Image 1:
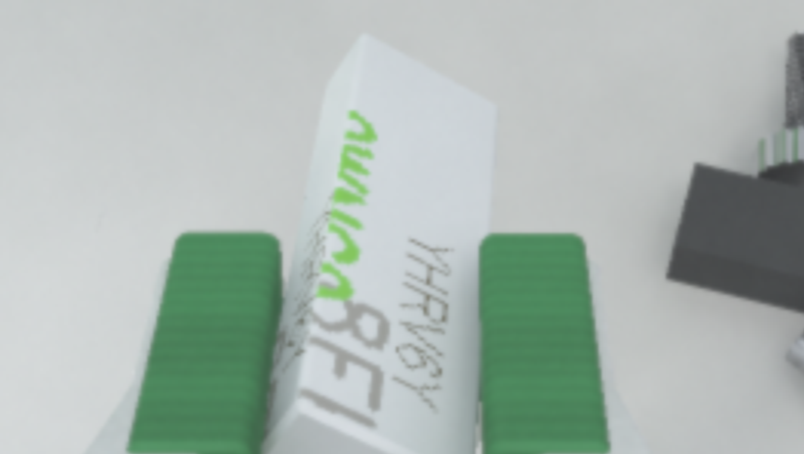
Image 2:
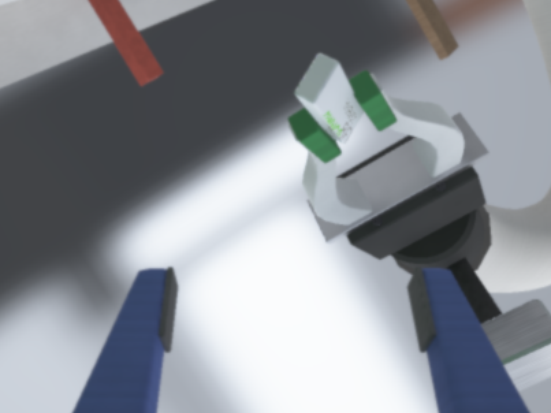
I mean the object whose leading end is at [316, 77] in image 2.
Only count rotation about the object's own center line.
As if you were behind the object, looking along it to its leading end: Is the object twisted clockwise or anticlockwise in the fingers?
clockwise
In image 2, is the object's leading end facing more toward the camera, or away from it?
toward
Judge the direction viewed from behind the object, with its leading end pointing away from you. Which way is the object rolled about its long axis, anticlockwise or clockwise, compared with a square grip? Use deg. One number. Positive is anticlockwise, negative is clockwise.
-30.8
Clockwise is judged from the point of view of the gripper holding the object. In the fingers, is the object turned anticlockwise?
no
